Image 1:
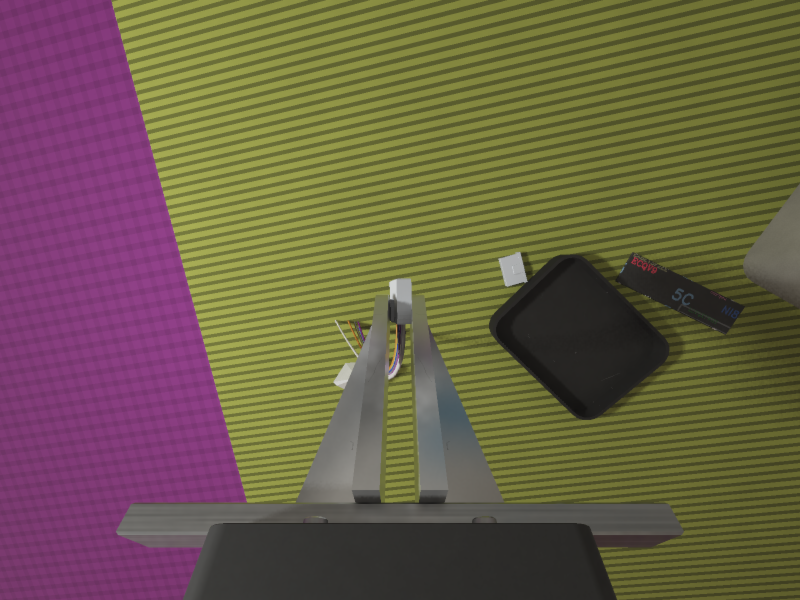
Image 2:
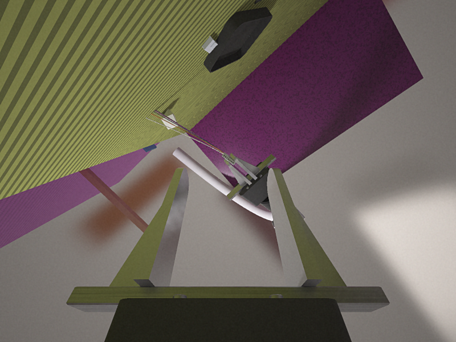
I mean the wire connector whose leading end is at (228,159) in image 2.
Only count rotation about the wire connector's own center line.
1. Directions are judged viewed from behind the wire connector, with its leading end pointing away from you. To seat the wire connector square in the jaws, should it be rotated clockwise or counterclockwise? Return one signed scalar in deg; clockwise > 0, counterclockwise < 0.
-8
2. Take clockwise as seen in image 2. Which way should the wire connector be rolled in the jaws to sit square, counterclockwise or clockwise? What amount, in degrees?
Clockwise, 8 degrees
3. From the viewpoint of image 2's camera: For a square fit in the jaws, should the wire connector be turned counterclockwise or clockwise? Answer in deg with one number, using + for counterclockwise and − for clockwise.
-8
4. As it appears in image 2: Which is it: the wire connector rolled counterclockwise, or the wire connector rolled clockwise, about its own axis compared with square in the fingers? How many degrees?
Counterclockwise, 8 degrees
